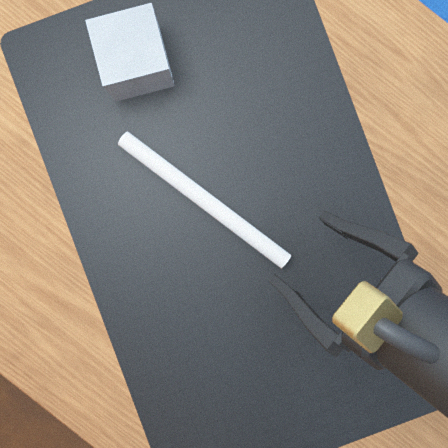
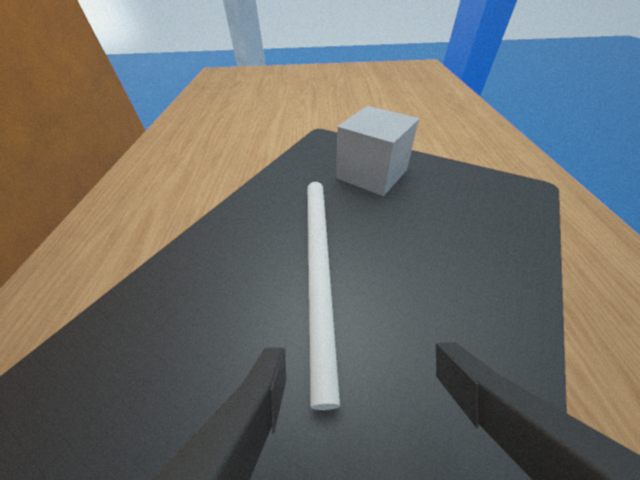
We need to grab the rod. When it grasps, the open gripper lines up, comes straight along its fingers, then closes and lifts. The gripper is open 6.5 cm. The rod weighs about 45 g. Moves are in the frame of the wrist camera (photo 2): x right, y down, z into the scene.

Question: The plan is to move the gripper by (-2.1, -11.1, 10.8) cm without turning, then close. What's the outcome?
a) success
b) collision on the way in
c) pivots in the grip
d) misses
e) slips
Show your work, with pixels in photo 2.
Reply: Open fingertips: (276, 172) and (354, 169)
Their height above the table: 6.7 cm
Way in: clear.
Between the pads: nothing. They close 6.3 cm to the side of it.
Answer: d
